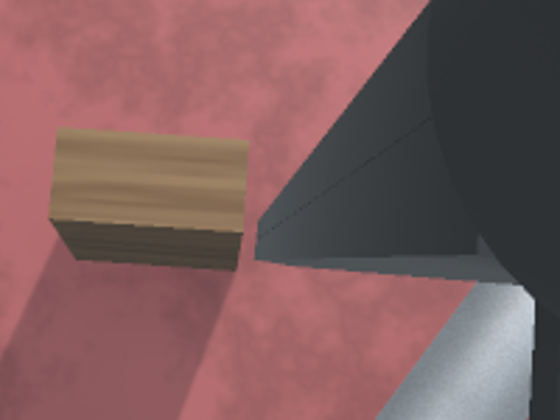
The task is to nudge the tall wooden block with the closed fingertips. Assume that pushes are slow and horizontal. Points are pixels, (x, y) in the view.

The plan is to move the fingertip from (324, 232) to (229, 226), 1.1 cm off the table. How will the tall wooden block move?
It slides along with almost no turn.
